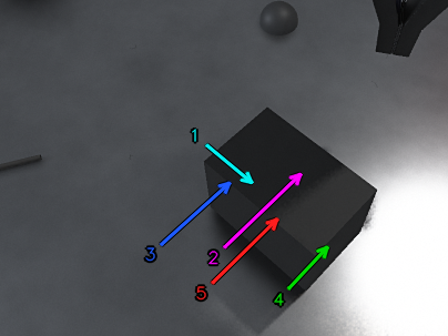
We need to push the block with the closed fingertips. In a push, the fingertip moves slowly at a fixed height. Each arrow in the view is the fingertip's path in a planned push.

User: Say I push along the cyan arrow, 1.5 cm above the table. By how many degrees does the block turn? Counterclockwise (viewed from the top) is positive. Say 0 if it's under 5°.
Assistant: 0
